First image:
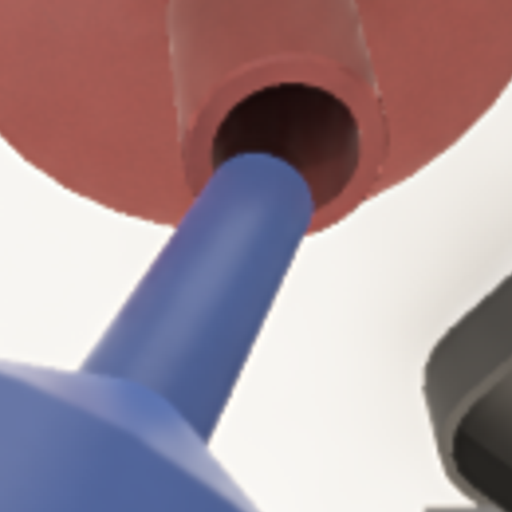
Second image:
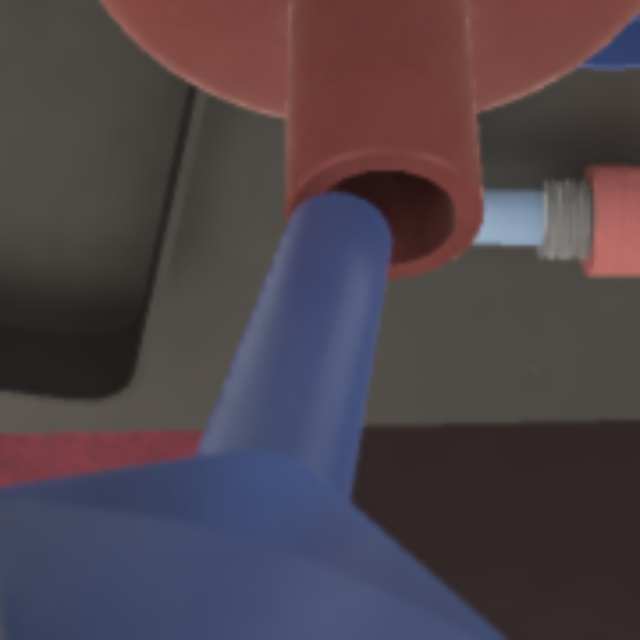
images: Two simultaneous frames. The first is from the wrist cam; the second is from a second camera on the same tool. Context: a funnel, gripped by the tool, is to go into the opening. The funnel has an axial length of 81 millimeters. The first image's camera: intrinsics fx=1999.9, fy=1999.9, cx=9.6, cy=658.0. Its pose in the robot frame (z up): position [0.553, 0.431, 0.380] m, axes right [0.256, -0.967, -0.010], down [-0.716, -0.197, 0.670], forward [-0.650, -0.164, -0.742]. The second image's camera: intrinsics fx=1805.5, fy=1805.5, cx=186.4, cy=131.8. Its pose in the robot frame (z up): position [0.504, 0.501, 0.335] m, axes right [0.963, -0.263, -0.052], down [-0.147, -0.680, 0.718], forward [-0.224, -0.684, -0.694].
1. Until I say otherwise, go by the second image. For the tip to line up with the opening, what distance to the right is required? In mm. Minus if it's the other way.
3.7
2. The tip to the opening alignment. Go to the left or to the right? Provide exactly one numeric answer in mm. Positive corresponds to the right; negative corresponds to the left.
3.7
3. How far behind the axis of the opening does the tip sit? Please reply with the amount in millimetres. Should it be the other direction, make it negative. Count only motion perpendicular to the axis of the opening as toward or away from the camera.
-0.5
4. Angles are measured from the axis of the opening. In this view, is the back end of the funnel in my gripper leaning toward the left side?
Yes
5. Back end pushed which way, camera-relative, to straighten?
Away from the camera.
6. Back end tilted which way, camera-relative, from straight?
Toward the camera.
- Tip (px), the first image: [259, 204]
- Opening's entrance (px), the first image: [285, 152]
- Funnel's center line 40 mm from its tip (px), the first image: [93, 492]
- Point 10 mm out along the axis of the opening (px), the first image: [298, 217]
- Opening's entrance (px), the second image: [384, 218]
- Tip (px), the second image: [338, 239]
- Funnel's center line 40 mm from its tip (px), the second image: [245, 573]
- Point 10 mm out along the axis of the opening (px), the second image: [387, 316]
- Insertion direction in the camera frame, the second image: [0.05, -0.72, 0.69]
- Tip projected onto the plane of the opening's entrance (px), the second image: [338, 215]
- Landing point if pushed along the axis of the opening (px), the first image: [256, 188]
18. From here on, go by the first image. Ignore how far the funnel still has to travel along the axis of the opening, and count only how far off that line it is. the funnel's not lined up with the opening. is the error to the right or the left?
to the left
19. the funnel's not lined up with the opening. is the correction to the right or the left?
to the right
